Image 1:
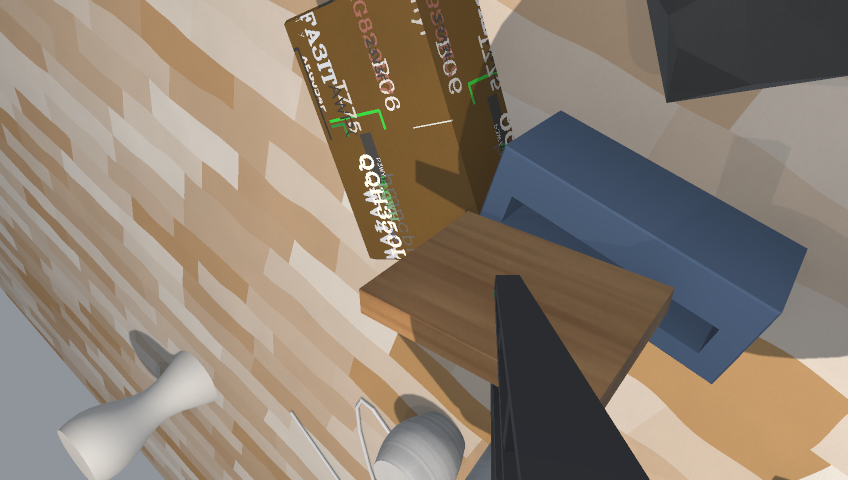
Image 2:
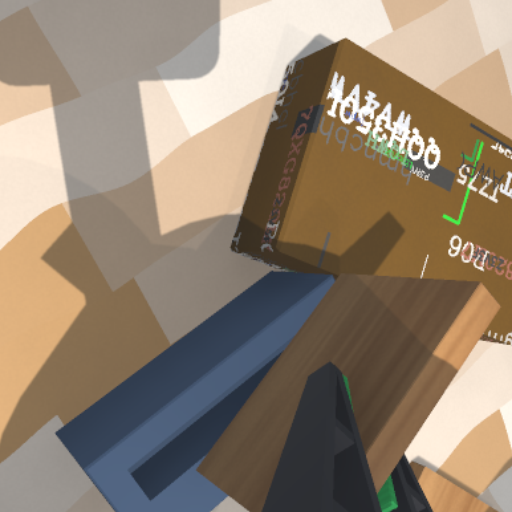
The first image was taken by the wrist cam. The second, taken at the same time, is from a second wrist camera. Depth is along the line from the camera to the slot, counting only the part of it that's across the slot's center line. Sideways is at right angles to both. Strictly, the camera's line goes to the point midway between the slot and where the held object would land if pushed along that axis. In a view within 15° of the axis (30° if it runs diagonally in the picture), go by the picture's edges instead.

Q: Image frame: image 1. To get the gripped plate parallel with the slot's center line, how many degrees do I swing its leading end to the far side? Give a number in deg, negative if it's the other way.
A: 0

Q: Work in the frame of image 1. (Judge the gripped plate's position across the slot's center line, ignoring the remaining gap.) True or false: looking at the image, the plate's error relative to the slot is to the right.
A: False

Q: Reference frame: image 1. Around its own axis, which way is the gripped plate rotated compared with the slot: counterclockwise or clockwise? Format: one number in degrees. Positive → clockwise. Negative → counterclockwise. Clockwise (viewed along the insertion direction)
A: -16

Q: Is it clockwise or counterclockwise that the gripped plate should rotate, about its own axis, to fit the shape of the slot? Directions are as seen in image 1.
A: clockwise
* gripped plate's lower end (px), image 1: [559, 256]
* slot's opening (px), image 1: [600, 271]
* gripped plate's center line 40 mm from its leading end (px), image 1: [463, 352]
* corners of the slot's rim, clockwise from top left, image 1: [511, 196], [719, 329], [698, 353], [501, 222]
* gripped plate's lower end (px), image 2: [280, 376]
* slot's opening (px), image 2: [241, 401]
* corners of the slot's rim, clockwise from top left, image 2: [127, 469], [323, 311], [340, 342], [150, 501]
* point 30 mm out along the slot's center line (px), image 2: [317, 436]
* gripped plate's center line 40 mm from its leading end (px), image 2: [404, 419]
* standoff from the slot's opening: 3.4 mm
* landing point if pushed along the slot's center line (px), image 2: [273, 373]
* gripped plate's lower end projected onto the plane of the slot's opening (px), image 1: [566, 250]
